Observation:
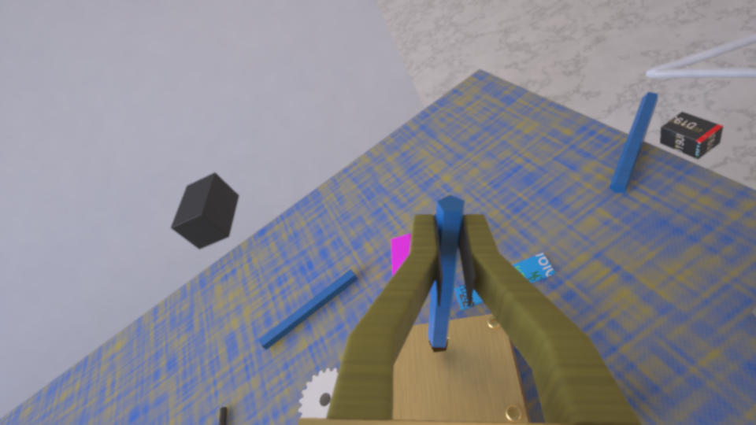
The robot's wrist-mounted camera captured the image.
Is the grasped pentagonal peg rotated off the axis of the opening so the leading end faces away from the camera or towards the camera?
towards

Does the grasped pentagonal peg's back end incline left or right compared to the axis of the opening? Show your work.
Leading end at (438, 339)
50 mm back along its center line: (444, 275)
If it were straight, that would be at (415, 290)
The difference has a component of 32.5 px right
At about 2.32 px/mm, that's 32.5 / 2.32 = 14.0 mm
Its back end leans asin(14.0 / 50) = 16° that way, so its leading end points left
Final answer: right

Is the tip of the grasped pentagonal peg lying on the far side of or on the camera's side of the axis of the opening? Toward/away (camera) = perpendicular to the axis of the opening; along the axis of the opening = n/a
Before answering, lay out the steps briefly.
Leading end at (438, 339), opening at (439, 343)
Gap along the axis ≈ 10.7 mm
Pushed straight in, it lands at (441, 347)
Its miss has a component of 5.7 px towards the camera
Scale that way ≈ 1.8 px/mm
Offset = 5.7 / 1.8 = 3.2 mm
Final answer: camera's side

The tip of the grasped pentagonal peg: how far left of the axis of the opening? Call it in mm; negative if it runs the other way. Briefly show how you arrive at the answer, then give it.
Leading end at (438, 339), opening at (439, 343)
Gap along the axis ≈ 10.7 mm
Pushed straight in, it lands at (441, 347)
Its miss has a component of 0.6 px right
Scale that way ≈ 1.86 px/mm
Offset = 0.6 / 1.86 = 0.3 mm
Final answer: -0.3

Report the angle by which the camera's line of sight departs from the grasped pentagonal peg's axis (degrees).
32°

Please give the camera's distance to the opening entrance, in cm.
22.9 cm

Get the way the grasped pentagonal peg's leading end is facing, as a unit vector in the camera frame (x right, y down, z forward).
[0.04, 0.76, 0.65]

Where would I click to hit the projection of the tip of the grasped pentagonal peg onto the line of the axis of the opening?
(435, 334)
